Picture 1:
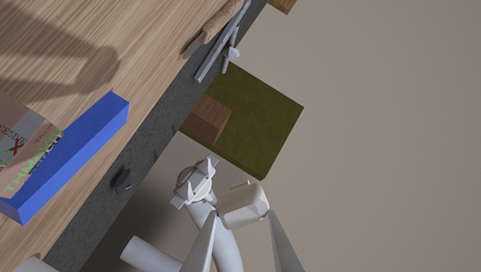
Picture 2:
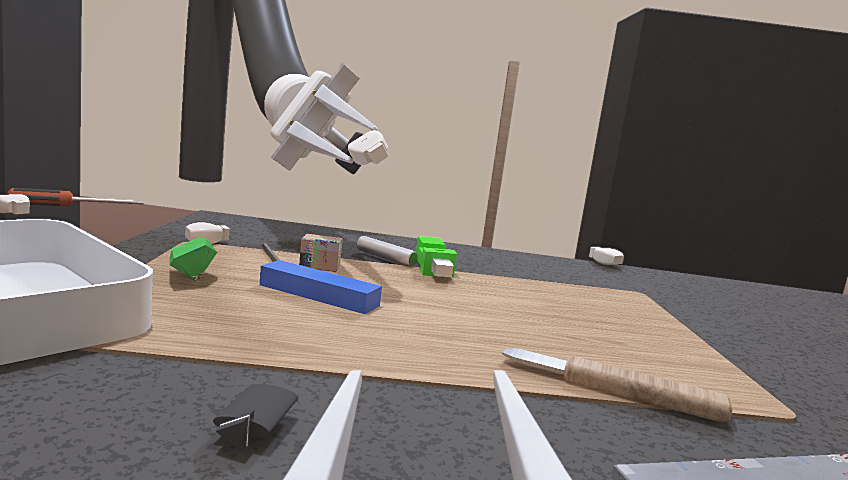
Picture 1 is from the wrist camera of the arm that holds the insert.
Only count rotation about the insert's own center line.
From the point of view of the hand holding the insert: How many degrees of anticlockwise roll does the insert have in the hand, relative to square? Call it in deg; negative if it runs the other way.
22
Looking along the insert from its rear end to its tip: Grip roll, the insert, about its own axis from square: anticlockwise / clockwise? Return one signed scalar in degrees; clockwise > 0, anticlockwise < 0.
-22
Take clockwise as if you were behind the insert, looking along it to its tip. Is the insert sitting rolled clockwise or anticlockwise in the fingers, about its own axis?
anticlockwise
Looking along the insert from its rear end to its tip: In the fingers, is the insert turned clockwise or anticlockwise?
anticlockwise
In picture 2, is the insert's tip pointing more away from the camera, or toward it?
toward
